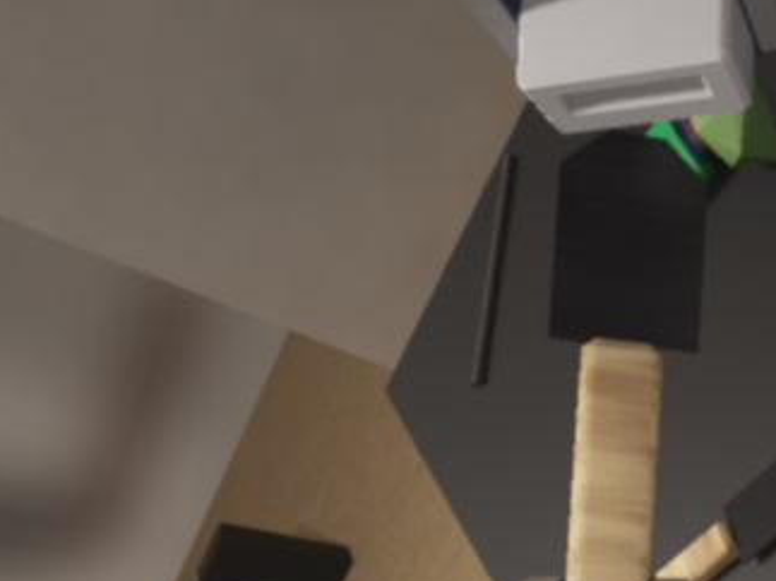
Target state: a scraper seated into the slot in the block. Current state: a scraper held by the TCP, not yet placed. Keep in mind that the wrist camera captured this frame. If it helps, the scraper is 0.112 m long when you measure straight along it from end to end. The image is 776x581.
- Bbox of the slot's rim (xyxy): [558, 77, 708, 113]
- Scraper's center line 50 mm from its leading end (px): (621, 394)
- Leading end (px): (638, 135)
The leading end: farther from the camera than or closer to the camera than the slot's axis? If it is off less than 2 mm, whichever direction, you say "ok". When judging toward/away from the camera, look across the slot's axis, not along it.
Closer
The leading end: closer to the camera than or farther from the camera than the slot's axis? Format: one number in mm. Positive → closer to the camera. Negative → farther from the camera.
5.7
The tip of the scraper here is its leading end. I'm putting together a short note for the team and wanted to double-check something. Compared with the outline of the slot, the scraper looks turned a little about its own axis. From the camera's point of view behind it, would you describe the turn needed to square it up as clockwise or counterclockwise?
Counterclockwise
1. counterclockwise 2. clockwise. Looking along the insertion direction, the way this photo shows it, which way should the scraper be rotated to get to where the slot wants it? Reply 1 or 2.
1
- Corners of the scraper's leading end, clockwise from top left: (609, 128), (666, 138), (666, 141), (610, 131)
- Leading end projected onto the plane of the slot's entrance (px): (640, 77)
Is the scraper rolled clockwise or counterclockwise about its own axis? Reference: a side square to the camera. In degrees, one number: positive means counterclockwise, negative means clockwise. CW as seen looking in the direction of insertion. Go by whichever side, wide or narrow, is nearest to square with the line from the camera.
7
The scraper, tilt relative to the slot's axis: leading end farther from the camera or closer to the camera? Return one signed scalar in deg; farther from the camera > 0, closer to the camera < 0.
-1
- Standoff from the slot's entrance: 11.4 mm
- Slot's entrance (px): (633, 96)
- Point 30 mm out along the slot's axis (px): (628, 243)
